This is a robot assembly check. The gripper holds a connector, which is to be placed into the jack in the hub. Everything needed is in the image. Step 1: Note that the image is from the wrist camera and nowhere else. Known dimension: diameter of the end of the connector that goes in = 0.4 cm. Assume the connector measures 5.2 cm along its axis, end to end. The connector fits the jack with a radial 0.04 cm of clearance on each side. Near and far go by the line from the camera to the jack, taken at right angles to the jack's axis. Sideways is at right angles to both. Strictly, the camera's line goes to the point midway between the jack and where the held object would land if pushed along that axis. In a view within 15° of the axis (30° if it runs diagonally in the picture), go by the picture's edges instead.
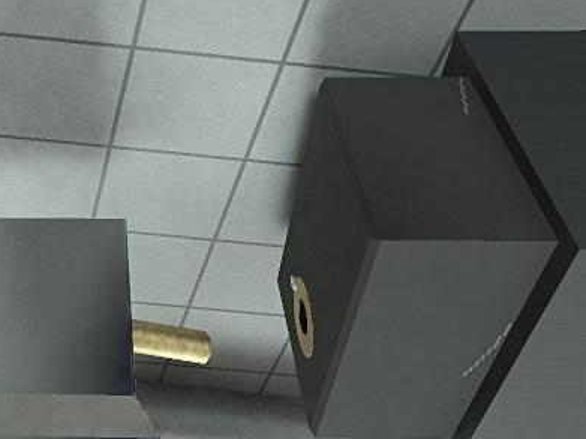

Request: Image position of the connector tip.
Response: [208, 347]

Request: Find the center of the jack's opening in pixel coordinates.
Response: [303, 316]

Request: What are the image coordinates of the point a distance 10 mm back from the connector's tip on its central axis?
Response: [139, 336]

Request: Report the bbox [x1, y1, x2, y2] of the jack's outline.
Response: [298, 298, 307, 335]

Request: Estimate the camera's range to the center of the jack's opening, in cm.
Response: 13.5 cm

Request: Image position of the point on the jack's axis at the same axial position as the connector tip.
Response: [202, 315]

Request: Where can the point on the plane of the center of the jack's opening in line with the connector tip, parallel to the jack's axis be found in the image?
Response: [313, 349]

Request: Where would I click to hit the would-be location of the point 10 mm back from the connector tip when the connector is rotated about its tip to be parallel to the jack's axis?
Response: [136, 346]

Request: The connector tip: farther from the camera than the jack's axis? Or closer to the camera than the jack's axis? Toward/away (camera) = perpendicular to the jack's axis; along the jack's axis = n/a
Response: Closer

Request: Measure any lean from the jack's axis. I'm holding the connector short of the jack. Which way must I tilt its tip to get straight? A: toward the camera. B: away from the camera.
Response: A

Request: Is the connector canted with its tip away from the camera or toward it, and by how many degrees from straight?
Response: Tip away from the camera, 13.6°

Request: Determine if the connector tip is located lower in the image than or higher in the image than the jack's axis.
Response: Lower

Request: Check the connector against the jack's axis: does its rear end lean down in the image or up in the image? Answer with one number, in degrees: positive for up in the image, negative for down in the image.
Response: 7.5

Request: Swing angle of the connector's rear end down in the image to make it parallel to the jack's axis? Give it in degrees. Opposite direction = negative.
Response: 7.5

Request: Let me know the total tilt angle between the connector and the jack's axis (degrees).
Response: 15.5
